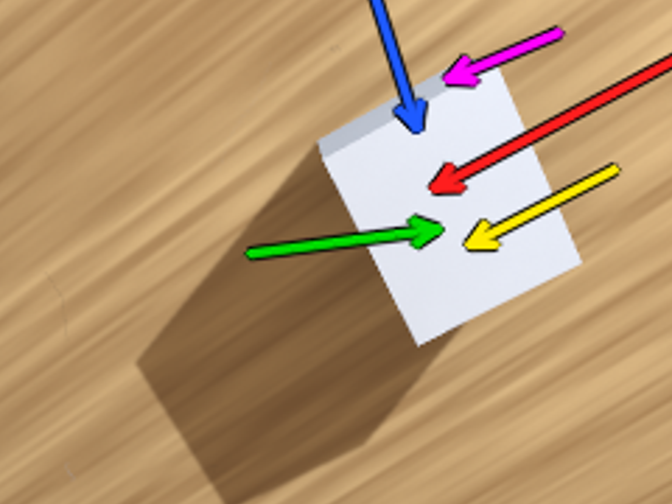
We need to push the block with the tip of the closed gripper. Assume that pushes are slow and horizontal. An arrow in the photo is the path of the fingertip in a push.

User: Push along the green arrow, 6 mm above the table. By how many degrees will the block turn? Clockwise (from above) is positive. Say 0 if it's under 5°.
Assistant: -39
